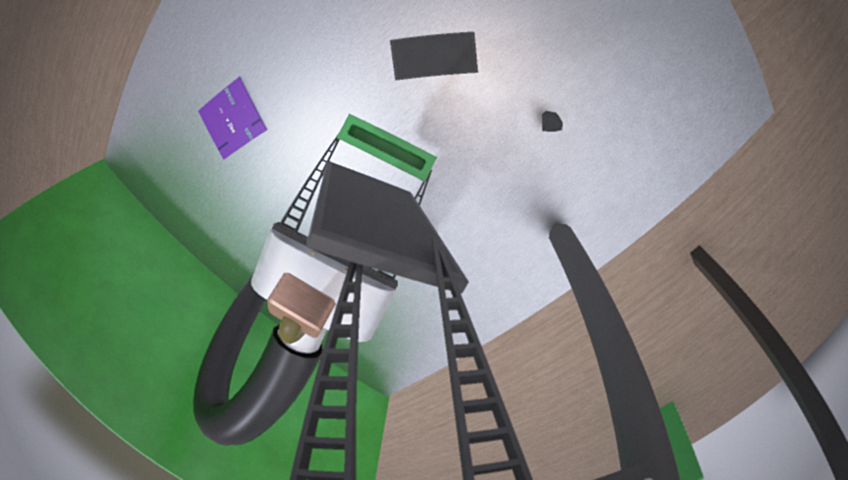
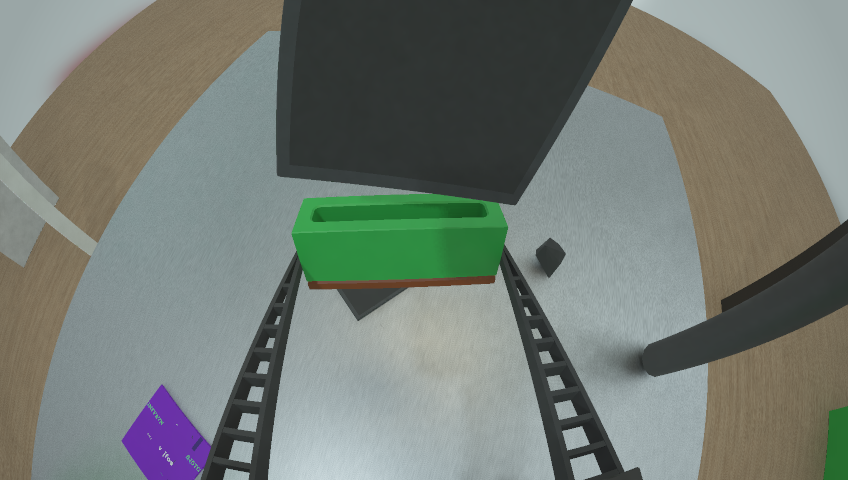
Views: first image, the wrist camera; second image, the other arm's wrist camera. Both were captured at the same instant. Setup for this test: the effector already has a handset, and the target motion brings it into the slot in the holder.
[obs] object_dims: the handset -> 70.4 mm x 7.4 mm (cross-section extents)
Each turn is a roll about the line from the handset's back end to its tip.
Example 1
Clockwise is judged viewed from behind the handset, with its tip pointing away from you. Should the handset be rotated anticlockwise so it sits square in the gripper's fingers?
yes
